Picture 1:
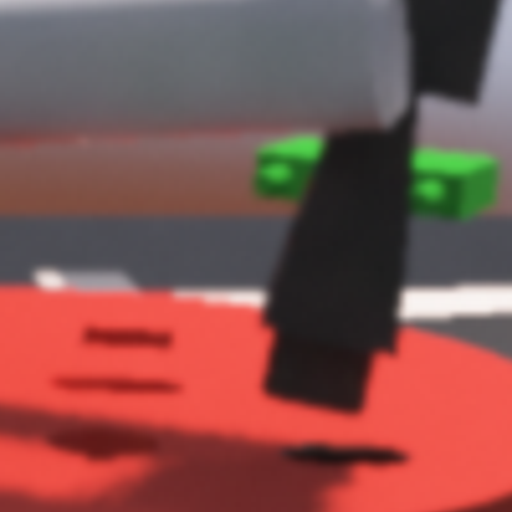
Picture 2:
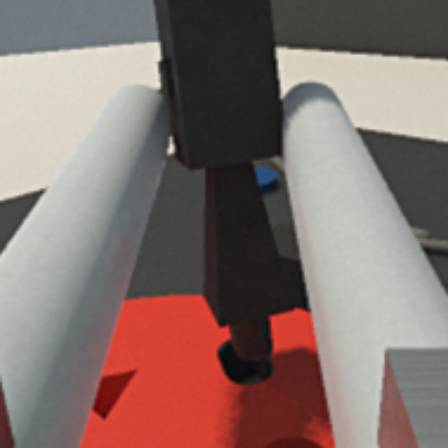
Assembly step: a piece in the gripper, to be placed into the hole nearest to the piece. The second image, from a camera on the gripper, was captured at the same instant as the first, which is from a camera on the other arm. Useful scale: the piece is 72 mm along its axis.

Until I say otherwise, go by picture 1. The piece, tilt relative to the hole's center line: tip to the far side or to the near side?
near side

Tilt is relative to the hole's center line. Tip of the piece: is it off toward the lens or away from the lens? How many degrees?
Toward the lens, 3°

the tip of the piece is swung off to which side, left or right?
left

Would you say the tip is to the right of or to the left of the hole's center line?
left

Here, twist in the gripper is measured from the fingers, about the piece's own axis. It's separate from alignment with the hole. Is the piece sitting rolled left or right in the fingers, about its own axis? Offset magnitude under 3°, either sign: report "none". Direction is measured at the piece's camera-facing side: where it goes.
right

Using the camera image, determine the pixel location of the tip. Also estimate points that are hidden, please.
[311, 403]

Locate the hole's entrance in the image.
[346, 454]

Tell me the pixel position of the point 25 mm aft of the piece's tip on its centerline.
[363, 170]

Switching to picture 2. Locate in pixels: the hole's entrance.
[244, 359]

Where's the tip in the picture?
[251, 345]

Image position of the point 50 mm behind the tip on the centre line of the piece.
[215, 64]

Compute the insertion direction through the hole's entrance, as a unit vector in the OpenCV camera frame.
[0.05, 0.98, 0.21]

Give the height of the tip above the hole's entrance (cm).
0.54 cm

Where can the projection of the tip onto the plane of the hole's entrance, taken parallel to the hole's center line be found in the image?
[253, 372]

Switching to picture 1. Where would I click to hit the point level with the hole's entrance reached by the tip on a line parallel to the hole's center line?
[308, 453]
